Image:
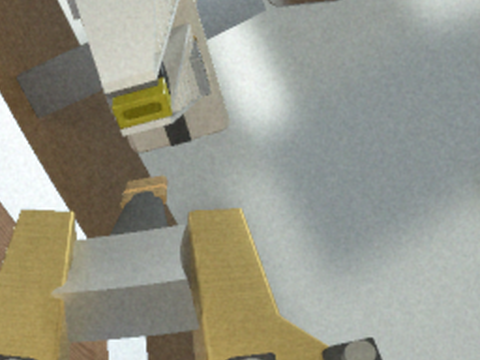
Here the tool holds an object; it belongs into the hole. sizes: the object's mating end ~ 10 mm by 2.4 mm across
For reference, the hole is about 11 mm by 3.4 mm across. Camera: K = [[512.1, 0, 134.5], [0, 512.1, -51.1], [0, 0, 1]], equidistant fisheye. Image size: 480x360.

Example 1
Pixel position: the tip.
(146, 182)
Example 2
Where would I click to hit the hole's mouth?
(142, 112)
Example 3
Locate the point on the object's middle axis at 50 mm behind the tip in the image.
(125, 310)
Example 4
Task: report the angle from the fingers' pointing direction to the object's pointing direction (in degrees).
20°
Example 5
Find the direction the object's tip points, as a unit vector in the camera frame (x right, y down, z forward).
[0.08, 0.03, 1.00]
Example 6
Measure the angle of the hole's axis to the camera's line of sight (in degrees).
32°
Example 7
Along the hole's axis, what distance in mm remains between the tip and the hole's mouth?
26.4 mm
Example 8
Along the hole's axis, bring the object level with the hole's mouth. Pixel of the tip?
(145, 123)
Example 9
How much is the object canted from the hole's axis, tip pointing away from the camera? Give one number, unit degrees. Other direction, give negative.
+16
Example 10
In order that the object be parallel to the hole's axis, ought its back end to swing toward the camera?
No
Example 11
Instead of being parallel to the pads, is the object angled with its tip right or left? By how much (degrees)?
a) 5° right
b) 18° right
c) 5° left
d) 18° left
a
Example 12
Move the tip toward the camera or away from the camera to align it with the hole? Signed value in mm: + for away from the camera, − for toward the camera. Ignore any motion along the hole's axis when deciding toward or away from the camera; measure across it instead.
-3.7
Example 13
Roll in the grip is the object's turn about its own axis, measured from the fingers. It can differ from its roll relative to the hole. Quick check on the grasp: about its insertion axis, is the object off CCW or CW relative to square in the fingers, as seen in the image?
CCW
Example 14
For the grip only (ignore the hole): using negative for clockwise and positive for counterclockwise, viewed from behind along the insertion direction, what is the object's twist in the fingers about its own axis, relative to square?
13°
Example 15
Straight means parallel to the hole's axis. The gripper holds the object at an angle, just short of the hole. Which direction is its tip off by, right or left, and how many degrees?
Right, 4 degrees
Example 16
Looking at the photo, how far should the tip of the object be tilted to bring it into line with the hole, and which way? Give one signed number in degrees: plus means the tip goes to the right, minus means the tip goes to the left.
-4°
